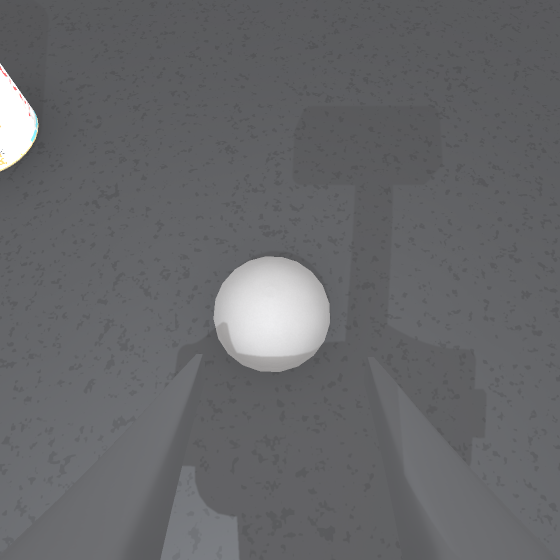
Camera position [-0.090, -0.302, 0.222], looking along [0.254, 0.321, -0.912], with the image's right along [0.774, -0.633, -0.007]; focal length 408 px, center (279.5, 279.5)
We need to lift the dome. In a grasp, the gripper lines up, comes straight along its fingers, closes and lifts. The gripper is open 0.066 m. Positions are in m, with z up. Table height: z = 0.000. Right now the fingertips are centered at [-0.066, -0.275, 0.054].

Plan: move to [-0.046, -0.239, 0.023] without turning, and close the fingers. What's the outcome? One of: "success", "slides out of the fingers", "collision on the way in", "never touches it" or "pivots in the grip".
slides out of the fingers

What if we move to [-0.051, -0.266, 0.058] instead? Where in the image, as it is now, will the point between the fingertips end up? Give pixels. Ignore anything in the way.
[300, 324]

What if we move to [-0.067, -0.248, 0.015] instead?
[252, 344]
